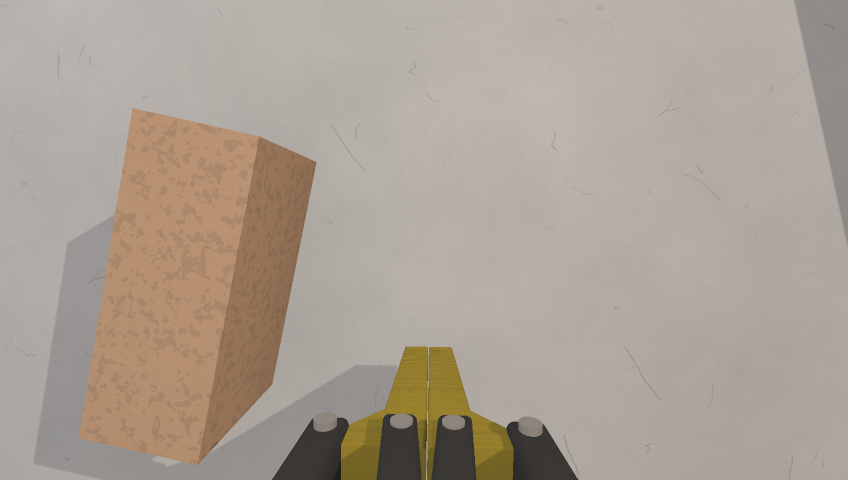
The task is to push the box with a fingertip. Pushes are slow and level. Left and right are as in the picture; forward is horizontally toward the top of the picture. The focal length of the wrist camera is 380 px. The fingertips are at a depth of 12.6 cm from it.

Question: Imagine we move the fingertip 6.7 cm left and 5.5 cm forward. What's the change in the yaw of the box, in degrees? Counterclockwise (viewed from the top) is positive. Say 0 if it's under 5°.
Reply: 26
